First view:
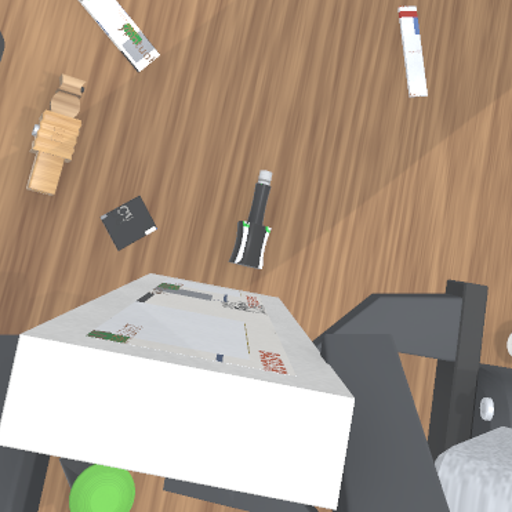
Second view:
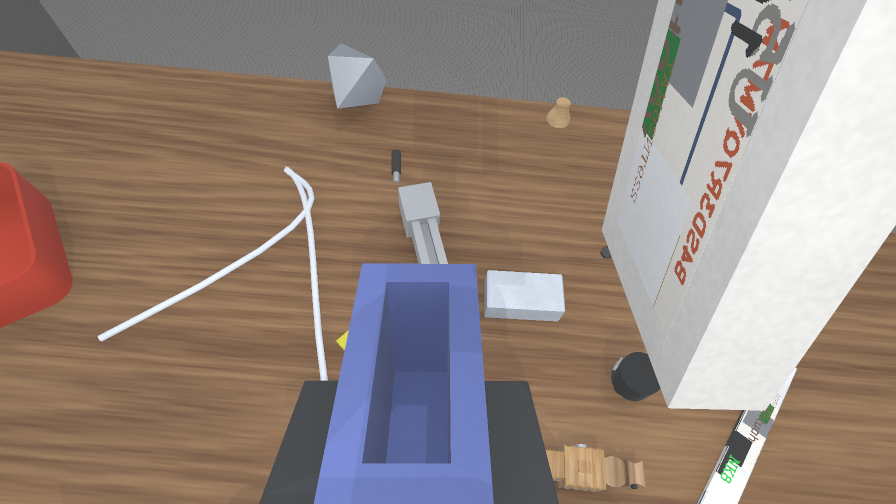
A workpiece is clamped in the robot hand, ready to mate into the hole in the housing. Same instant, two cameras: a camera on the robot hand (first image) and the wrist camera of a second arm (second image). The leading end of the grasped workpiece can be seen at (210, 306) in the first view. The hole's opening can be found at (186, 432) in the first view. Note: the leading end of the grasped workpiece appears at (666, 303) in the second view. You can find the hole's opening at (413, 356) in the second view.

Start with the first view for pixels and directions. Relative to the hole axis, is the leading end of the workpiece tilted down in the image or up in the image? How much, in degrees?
0 deg
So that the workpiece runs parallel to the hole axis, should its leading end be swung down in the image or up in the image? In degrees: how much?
0 deg
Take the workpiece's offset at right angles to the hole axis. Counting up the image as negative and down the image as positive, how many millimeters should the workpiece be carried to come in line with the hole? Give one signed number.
+30 mm
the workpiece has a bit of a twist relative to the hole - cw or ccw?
cw
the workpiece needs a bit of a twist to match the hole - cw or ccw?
ccw
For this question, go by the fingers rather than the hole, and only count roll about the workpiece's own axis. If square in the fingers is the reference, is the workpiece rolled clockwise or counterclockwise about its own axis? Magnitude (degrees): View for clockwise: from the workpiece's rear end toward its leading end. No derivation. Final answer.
clockwise, 11 deg
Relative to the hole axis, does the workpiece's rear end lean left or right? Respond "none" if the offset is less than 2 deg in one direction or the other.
none
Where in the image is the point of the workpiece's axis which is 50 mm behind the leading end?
(200, 341)
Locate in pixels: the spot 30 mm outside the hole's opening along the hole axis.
(177, 477)
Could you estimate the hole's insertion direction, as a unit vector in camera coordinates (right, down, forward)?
[-0.03, 0.11, 0.99]
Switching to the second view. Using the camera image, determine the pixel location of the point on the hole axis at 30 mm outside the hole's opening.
(403, 157)
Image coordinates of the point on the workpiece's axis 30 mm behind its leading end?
(771, 39)
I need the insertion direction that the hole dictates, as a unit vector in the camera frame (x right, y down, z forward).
[-0.01, 0.78, 0.63]
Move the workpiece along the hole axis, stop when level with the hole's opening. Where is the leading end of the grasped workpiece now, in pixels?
(642, 363)
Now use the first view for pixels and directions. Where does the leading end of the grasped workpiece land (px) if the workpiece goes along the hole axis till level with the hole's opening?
(211, 301)
